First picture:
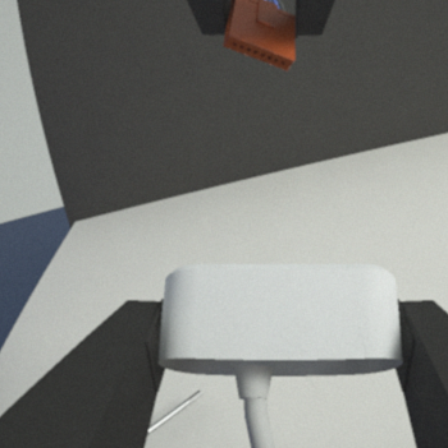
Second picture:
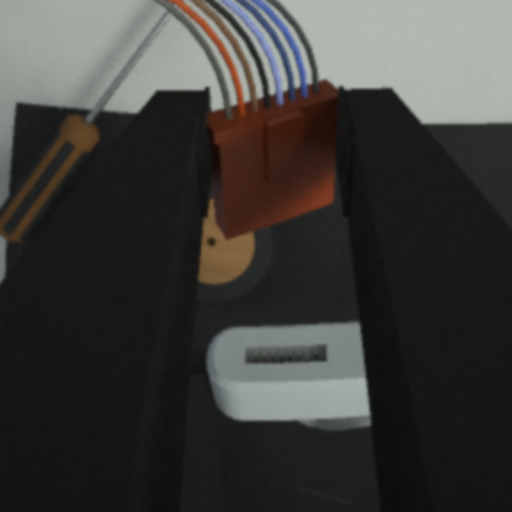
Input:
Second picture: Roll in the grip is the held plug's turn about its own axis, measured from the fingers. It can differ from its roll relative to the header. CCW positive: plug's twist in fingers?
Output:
+27°
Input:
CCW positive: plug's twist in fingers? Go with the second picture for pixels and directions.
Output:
+27°
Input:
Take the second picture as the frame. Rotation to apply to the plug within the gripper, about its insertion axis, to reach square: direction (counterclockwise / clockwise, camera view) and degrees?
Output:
clockwise, 27°
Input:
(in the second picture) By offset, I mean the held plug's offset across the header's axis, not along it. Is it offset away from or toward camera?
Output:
Toward
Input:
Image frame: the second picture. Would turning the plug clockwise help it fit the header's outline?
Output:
Yes.
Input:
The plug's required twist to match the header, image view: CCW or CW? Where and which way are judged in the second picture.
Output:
CW
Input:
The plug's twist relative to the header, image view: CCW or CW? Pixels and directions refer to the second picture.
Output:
CCW
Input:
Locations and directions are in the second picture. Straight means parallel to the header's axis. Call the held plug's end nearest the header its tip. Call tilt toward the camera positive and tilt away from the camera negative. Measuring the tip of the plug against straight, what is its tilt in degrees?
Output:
+4°
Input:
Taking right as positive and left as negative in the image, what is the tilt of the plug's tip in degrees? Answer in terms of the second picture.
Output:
-2°
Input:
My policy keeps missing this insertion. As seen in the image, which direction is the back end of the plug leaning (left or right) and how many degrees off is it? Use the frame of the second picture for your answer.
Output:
Right, 2 degrees
